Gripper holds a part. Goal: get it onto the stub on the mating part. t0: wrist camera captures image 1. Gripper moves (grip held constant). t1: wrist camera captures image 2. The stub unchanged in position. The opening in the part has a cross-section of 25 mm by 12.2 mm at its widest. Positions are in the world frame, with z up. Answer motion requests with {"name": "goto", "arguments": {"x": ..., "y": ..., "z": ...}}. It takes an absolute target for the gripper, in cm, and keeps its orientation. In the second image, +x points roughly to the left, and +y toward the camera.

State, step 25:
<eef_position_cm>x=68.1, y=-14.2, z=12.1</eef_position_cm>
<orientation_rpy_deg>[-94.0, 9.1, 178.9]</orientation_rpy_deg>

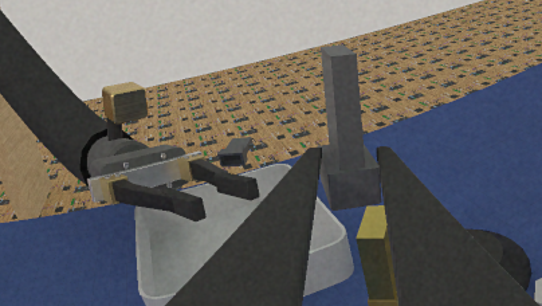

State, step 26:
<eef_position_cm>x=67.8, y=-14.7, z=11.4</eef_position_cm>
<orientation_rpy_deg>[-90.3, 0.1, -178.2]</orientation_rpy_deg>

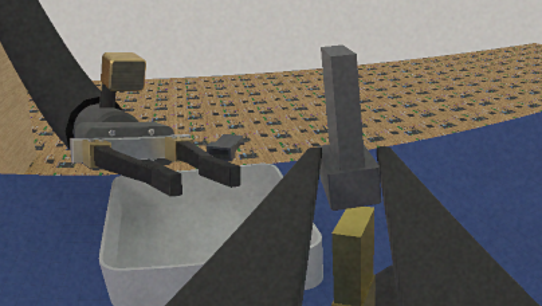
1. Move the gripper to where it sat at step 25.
{"name": "goto", "arguments": {"x": 68.1, "y": -14.2, "z": 12.1}}
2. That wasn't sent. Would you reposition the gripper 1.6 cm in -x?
{"name": "goto", "arguments": {"x": 66.2, "y": -14.7, "z": 11.4}}
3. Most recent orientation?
[-90.3, 0.1, -178.2]
